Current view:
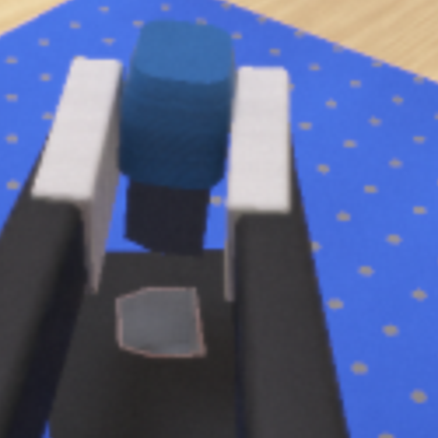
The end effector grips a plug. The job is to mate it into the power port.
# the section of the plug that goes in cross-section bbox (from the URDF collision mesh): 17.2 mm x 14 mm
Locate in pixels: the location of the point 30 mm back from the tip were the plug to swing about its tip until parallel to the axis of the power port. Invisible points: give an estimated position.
(171, 80)

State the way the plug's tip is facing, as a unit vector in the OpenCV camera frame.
[-0.14, 0.90, 0.42]

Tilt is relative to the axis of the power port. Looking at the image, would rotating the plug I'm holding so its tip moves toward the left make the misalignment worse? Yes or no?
Yes

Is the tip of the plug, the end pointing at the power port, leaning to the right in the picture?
No

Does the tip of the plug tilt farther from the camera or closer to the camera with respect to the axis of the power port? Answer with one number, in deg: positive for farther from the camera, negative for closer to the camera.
-1

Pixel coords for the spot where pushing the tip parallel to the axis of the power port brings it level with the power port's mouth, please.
(163, 335)

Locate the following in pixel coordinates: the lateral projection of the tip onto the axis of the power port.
(161, 209)

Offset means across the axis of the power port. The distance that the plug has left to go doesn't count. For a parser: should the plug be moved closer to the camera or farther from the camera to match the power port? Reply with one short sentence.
It should be moved farther from the camera.

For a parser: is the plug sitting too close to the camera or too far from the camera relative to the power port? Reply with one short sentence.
It is too close to the camera.

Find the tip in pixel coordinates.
(166, 222)
